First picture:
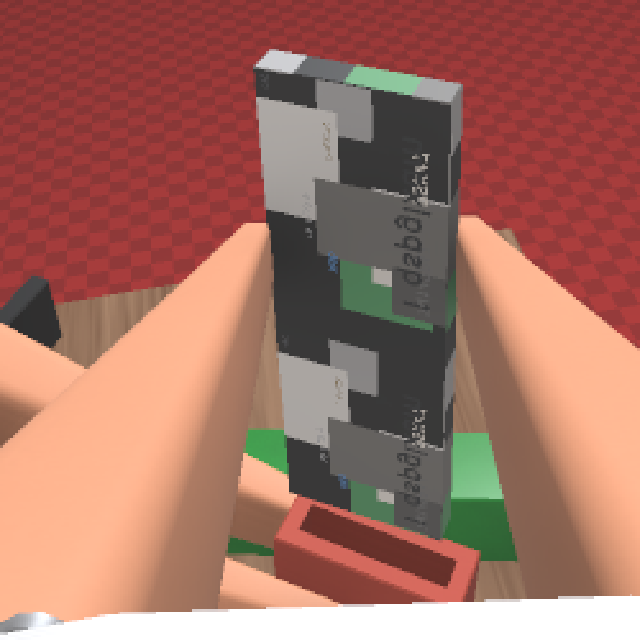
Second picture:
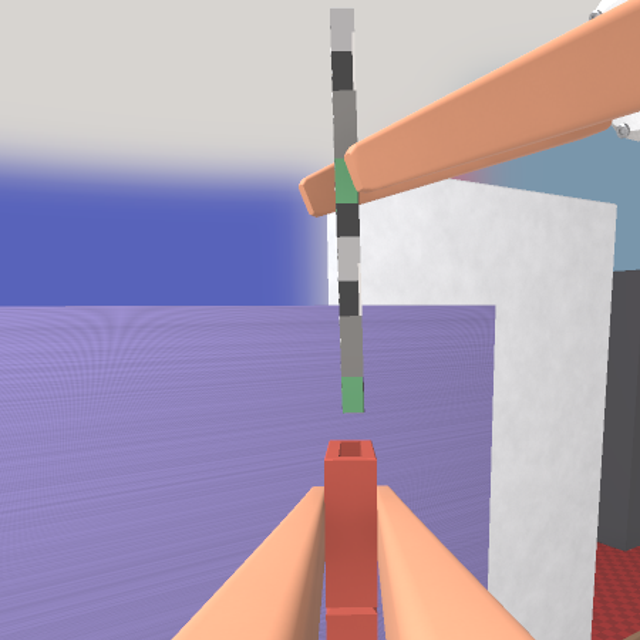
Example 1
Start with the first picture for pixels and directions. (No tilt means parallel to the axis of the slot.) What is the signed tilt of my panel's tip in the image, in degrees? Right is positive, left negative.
3°

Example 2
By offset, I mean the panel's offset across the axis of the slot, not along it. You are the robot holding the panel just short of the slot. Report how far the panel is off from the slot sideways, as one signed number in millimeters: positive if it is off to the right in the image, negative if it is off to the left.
-1.9 mm

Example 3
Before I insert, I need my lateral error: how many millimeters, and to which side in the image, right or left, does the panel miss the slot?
1.9 mm, left

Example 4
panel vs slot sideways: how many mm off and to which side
1.9 mm, left

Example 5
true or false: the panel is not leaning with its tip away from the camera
true

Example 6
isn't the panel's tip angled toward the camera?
yes

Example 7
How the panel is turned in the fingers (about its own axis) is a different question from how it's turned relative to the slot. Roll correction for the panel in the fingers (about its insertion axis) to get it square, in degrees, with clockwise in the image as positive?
-23°

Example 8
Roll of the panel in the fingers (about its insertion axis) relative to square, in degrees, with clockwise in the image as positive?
23°

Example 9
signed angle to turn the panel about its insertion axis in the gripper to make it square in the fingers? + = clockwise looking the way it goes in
-23°
